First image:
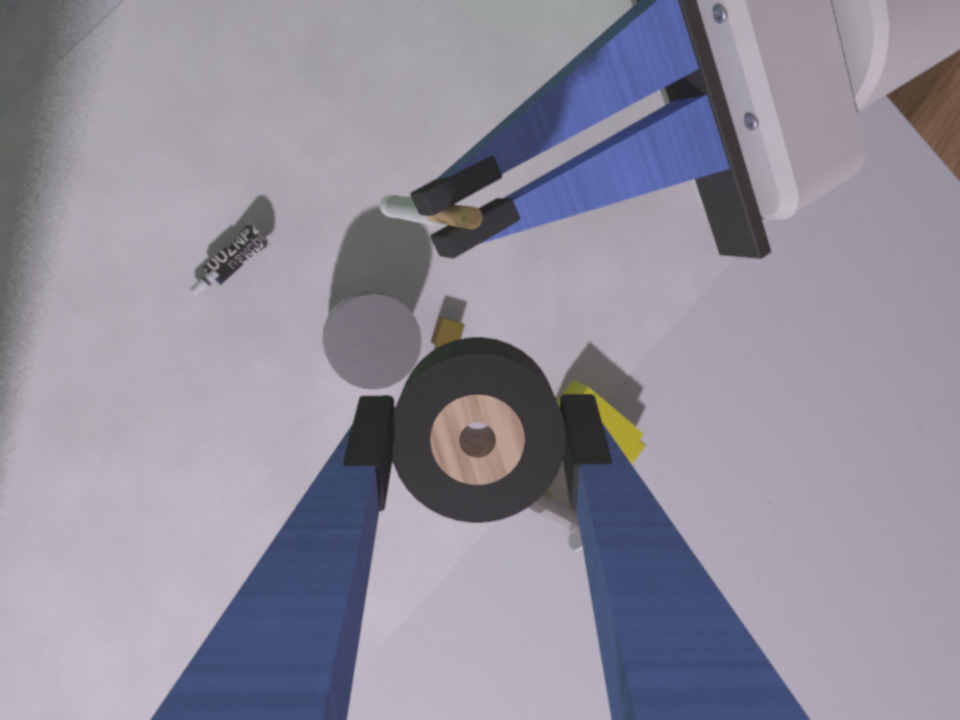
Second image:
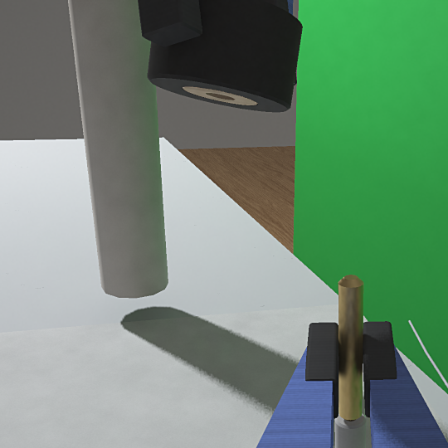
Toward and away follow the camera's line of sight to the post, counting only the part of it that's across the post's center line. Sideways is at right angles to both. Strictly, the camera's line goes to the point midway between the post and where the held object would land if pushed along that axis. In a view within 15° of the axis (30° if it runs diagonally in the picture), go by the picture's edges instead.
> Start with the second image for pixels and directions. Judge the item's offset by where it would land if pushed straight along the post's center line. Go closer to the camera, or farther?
Closer.
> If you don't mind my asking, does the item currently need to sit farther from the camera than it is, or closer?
closer
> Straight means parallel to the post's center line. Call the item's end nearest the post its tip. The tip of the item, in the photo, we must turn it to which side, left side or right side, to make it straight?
right
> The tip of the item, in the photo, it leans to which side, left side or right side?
left
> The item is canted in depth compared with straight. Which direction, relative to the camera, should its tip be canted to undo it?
Away from the camera
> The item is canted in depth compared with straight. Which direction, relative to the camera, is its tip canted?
Toward the camera
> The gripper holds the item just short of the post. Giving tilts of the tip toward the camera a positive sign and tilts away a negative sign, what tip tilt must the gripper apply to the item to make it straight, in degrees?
-14°
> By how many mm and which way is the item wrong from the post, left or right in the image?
30 mm left
